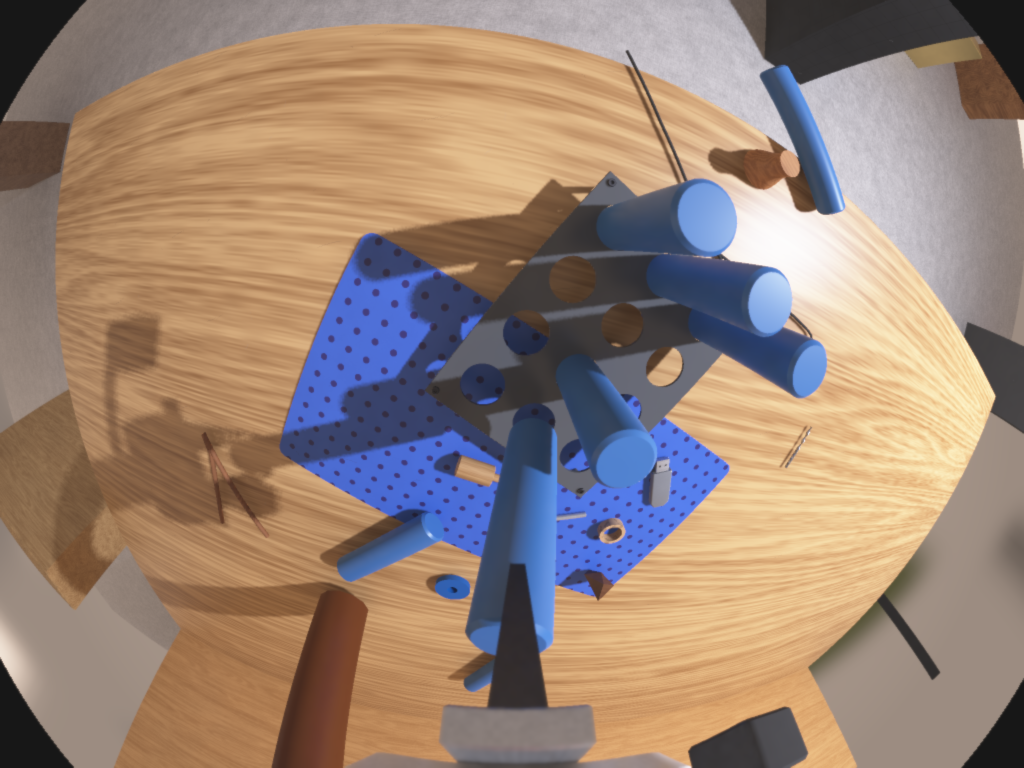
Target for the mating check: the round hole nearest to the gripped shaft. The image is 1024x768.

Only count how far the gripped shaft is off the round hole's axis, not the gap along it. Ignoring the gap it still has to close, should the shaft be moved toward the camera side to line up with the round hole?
No
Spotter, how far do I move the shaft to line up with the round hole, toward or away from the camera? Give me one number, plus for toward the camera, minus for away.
-6.4 mm
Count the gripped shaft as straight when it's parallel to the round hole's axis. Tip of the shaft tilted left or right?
Right
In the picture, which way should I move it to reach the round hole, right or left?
right
